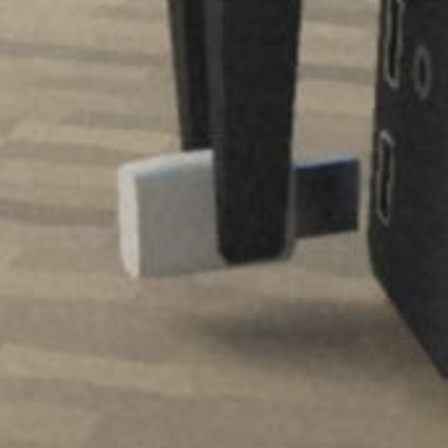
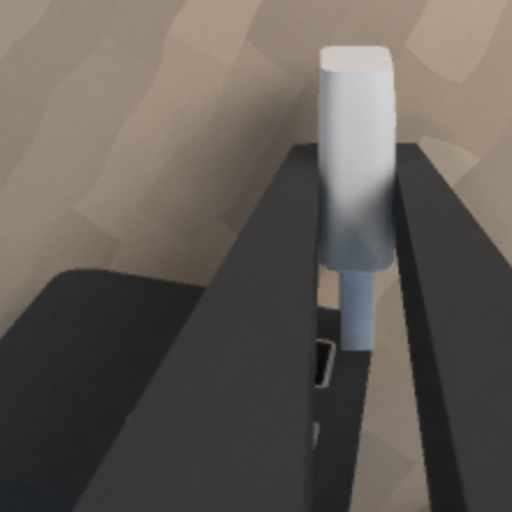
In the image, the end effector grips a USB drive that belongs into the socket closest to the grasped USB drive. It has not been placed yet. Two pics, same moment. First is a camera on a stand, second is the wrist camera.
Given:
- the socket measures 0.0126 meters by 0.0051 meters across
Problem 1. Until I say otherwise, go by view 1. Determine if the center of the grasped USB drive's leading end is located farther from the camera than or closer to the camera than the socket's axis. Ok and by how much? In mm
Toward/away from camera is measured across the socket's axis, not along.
Farther, 6.8 mm
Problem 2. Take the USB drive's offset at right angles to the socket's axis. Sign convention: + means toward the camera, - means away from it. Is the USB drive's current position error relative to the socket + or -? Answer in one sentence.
The error is -.
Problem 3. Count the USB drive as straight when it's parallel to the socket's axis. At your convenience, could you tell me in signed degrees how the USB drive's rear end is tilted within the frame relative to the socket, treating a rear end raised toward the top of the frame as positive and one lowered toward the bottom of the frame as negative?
-3°
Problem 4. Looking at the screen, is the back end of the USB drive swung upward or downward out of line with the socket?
downward
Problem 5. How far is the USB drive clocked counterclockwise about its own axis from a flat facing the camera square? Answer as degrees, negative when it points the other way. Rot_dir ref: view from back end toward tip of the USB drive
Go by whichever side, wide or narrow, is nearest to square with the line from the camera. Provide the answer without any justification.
-19
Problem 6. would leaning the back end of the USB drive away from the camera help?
yes
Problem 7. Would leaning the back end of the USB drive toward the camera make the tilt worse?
Yes
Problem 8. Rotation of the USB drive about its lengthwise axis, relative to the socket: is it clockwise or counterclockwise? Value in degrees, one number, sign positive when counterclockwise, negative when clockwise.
5
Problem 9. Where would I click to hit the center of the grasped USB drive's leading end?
(354, 191)
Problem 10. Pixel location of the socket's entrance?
(385, 178)
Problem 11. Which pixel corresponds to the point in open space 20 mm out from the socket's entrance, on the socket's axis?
(260, 186)
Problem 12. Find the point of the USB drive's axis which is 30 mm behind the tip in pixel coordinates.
(176, 215)
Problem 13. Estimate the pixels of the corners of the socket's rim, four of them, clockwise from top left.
(383, 134), (392, 145), (387, 222), (378, 209)
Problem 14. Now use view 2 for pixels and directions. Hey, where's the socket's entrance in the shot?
(308, 360)
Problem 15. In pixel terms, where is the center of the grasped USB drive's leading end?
(356, 332)
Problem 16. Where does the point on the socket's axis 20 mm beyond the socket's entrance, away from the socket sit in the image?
(329, 220)
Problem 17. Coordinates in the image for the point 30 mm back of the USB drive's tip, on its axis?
(356, 117)
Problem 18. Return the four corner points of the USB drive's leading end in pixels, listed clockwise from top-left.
(339, 314), (371, 314), (374, 351), (339, 351)
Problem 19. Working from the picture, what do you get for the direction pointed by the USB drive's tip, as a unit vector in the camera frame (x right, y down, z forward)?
[0.00, 0.97, 0.22]
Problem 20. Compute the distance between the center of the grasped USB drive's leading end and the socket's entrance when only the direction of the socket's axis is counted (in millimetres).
3.2 mm
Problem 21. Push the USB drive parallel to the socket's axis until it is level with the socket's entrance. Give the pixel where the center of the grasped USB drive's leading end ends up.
(352, 354)
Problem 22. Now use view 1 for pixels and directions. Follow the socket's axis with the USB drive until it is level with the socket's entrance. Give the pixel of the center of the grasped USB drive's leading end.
(374, 190)
